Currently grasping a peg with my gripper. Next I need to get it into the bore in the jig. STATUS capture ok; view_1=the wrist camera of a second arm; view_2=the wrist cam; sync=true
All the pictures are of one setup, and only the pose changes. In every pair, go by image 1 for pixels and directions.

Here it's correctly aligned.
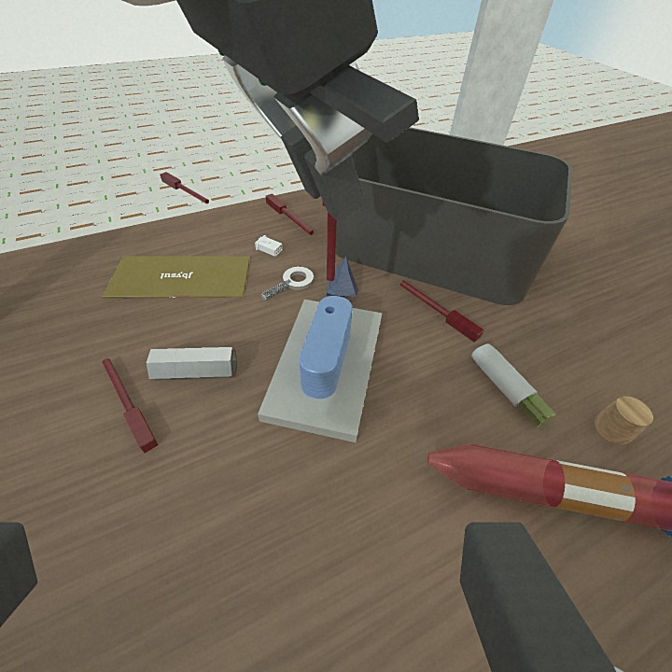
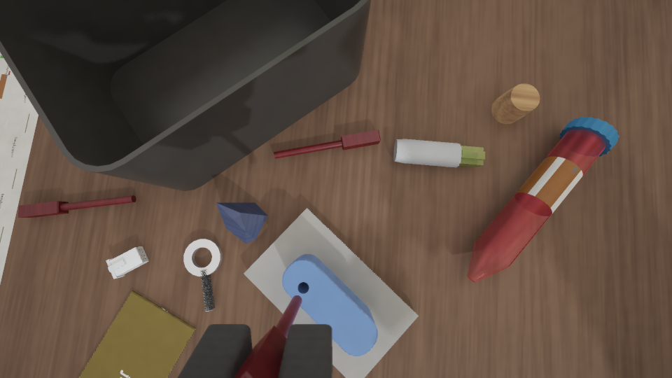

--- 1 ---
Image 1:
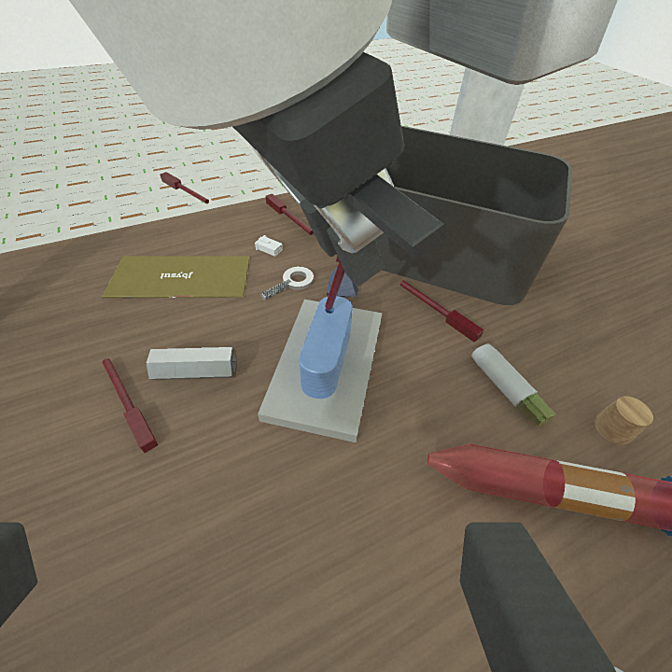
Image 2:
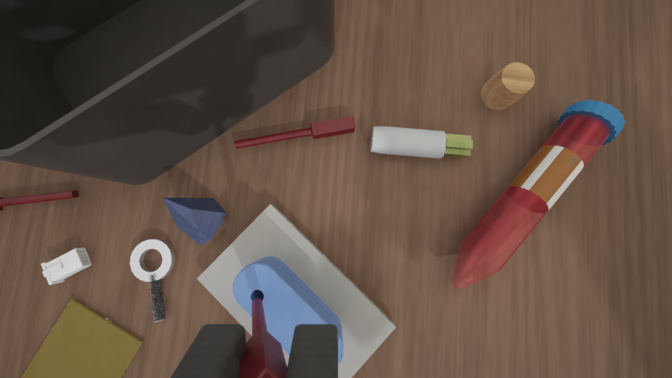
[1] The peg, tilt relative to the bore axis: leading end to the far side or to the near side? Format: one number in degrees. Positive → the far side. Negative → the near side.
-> +14
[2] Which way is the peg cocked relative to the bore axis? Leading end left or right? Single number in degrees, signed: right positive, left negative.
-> -9
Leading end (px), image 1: (328, 306)
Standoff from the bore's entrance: 5.0 mm

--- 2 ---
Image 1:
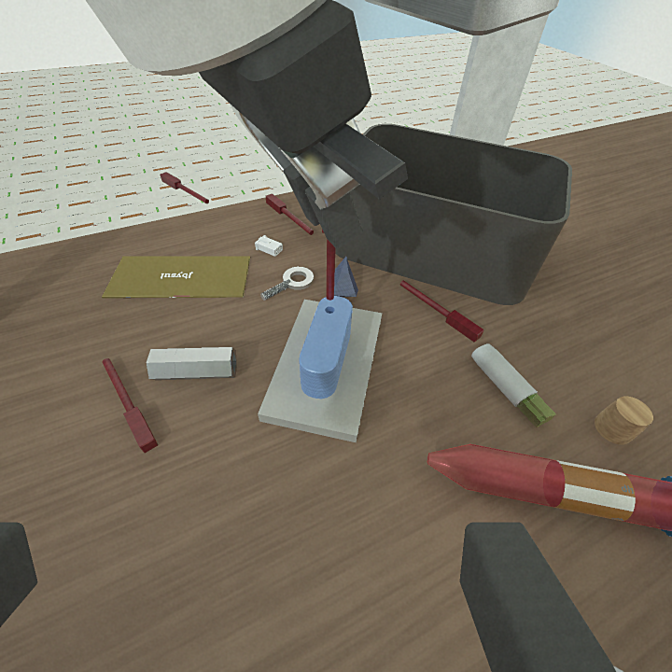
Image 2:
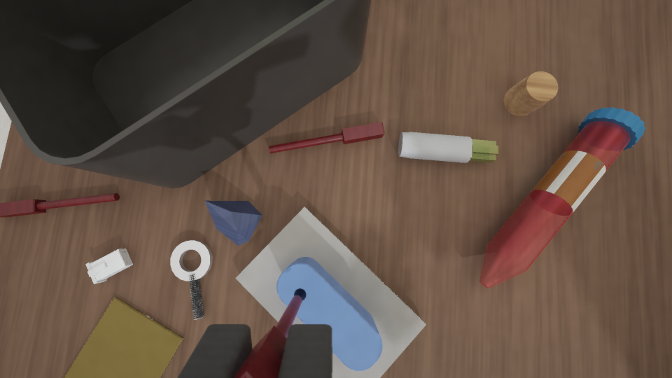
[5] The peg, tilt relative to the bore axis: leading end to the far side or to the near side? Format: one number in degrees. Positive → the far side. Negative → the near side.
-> 0
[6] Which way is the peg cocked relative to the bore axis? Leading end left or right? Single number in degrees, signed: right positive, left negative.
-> 0
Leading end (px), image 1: (330, 297)
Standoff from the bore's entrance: 10.0 mm
